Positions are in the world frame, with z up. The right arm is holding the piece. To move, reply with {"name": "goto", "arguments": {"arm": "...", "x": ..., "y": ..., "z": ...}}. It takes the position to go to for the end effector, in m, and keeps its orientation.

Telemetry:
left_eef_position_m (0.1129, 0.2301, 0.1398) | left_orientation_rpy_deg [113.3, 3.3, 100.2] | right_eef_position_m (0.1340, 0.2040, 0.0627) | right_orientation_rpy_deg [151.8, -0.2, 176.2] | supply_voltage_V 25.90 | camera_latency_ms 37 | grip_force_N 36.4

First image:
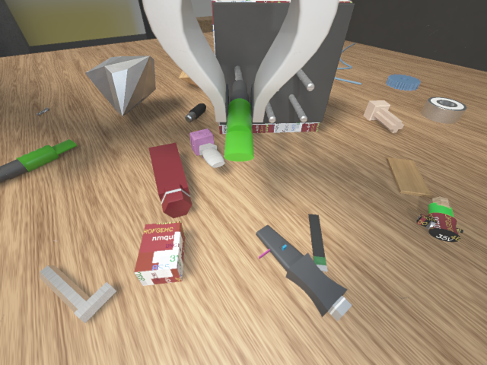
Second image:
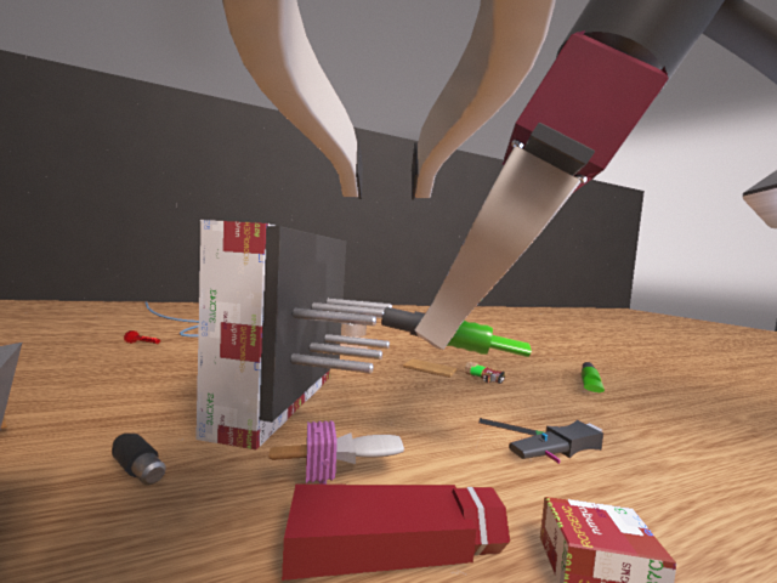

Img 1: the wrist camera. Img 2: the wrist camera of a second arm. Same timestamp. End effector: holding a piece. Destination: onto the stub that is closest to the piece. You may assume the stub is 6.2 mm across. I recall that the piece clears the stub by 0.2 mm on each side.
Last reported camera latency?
37 ms
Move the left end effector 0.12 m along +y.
{"name": "goto", "arguments": {"arm": "left", "x": 0.1129, "y": 0.3501, "z": 0.1398}}
